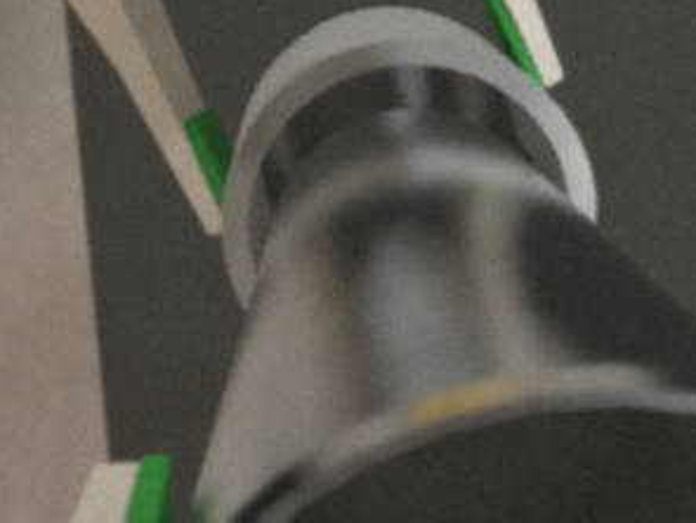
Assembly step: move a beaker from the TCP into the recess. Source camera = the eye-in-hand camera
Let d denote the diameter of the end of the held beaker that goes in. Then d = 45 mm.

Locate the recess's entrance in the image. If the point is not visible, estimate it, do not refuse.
(410, 223)

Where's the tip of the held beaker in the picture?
(410, 244)

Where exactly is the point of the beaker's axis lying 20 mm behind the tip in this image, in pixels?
(431, 317)

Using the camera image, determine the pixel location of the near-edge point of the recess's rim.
(365, 71)

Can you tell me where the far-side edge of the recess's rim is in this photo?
(454, 368)

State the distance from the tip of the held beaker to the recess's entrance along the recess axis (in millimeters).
0.2

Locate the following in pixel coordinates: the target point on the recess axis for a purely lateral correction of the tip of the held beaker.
(410, 223)

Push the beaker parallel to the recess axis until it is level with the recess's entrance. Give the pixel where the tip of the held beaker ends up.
(410, 244)

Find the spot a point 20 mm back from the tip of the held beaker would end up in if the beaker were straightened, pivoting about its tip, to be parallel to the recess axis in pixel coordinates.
(431, 317)

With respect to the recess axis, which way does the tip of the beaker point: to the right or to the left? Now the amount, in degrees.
0°

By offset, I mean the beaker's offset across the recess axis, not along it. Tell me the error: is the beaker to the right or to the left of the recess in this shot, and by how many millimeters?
To the left, 1.0 millimeters

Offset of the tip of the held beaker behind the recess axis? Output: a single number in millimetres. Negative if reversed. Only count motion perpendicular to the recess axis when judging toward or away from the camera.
+3.4

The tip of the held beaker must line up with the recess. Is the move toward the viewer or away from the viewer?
Toward
